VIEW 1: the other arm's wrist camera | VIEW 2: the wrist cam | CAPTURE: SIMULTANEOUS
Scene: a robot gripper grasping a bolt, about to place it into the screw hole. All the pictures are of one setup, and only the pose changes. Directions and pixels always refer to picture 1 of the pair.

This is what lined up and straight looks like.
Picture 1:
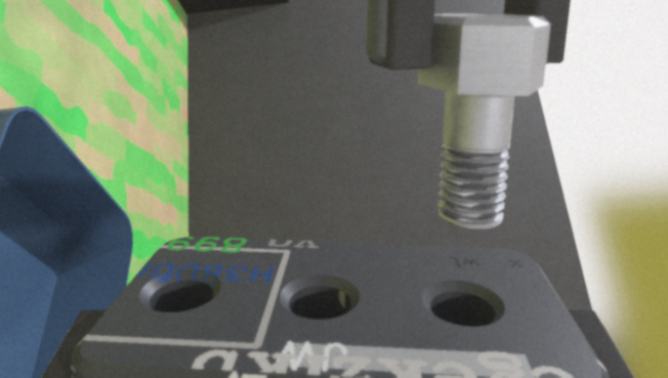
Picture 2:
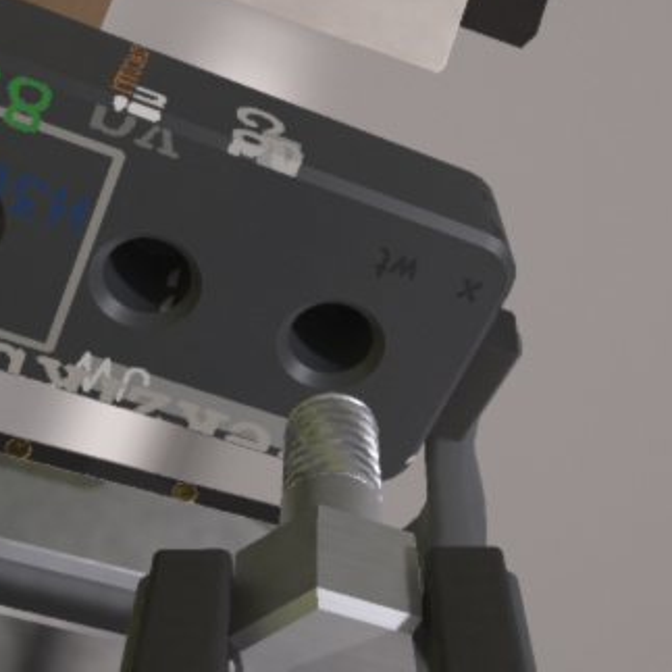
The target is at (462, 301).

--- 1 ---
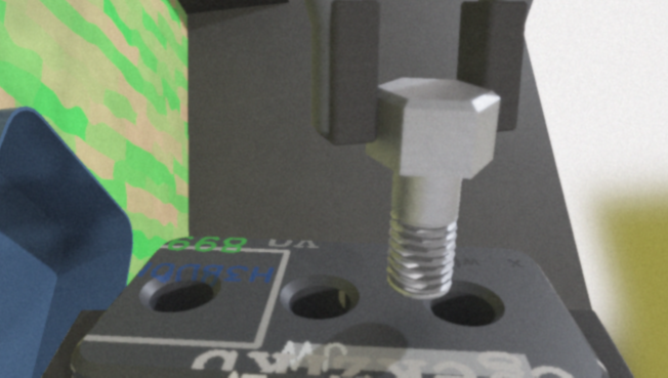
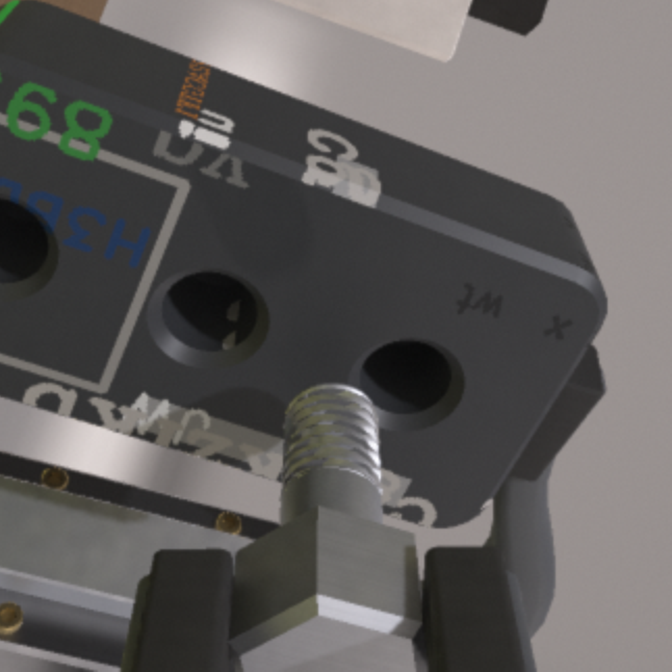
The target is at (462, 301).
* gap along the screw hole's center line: 6.1 mm
